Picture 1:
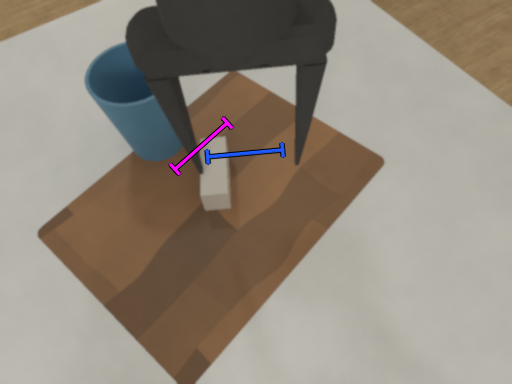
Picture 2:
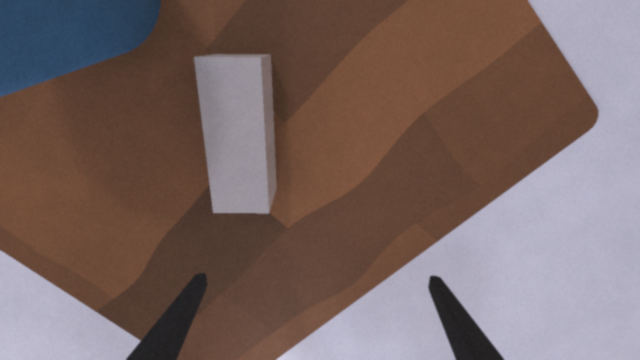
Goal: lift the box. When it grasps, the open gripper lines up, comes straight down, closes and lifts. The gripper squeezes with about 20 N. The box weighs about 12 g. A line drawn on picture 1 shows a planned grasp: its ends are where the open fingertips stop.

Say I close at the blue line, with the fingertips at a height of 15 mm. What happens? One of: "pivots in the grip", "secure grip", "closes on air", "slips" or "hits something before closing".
hits something before closing
